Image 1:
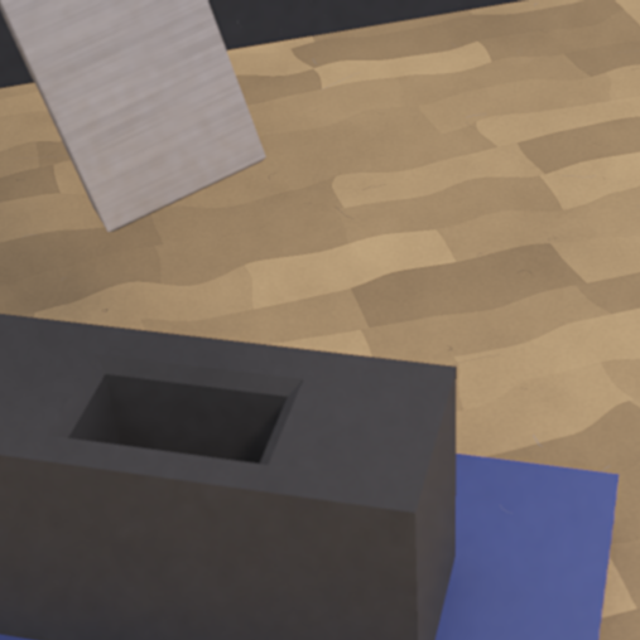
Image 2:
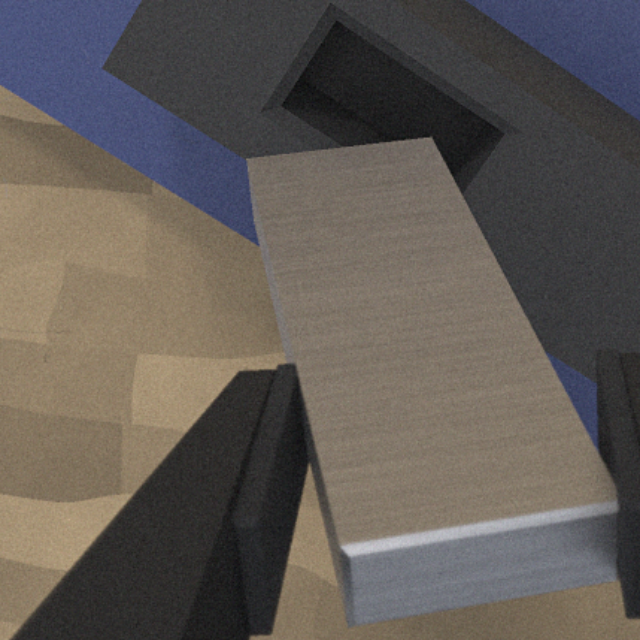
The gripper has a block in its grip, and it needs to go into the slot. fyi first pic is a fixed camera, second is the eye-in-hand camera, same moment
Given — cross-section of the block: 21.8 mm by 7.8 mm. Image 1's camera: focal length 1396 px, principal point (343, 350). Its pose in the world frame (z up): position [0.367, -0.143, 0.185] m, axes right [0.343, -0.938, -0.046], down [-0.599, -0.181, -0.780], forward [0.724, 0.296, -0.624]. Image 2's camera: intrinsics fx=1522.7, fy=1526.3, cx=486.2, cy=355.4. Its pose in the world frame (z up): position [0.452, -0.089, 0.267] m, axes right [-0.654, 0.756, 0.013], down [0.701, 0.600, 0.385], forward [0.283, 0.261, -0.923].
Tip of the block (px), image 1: (180, 187)
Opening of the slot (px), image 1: (177, 406)
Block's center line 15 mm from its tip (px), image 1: (136, 82)
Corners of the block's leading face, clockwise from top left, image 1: (101, 212), (245, 144), (261, 161), (113, 231)
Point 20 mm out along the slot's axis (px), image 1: (159, 295)
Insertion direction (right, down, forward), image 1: [0.05, 0.78, 0.62]
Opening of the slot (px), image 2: (392, 123)
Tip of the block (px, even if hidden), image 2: (341, 176)
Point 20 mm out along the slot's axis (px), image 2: (386, 161)
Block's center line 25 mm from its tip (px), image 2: (376, 269)
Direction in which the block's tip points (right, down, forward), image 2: [-0.22, -0.49, 0.84]
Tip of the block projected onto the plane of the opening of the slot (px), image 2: (361, 102)
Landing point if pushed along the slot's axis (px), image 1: (212, 411)

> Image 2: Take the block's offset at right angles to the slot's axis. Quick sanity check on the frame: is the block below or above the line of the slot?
Above

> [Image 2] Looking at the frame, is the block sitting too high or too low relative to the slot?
Too high

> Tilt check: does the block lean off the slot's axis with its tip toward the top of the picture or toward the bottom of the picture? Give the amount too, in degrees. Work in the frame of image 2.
Up, 7 degrees

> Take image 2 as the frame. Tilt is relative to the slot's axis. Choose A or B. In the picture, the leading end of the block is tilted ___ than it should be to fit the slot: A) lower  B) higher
B

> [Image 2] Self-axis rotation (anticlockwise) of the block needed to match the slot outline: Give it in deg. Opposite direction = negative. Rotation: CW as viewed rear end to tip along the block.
-37

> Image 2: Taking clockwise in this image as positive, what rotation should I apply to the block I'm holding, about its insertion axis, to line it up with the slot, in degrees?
+37°

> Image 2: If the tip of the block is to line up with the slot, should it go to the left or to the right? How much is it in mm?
Right, 4 mm

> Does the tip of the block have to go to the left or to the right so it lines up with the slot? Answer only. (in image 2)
Right

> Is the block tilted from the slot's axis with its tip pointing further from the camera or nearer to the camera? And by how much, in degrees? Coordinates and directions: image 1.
Nearer, 5 degrees

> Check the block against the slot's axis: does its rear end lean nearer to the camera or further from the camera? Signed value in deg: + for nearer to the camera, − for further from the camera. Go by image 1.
-5

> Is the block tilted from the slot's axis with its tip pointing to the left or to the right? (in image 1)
Right

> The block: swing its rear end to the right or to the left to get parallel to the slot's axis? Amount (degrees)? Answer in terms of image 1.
Right, 13 degrees
